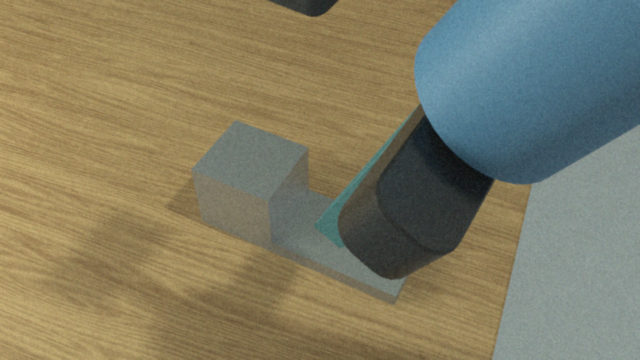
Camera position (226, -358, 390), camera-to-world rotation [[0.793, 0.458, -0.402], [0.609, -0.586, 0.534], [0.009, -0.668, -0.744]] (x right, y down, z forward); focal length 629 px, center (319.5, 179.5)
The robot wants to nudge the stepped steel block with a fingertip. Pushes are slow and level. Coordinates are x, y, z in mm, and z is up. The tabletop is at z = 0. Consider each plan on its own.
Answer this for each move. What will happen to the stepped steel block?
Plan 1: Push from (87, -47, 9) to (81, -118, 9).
It slides, and turns clockwise by about 20° (seen from above).
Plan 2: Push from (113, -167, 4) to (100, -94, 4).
It slides, and turns counterclockwise by about 30° (seen from above).
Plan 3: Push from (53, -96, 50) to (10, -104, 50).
It slides, and turns counterclockwise by about 15° (seen from above).
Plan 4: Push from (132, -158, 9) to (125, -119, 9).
It slides, and turns counterclockwise by about 10° (seen from above).
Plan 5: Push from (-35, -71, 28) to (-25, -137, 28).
It slides, and turns counterclockwise by about 20° (seen from above).
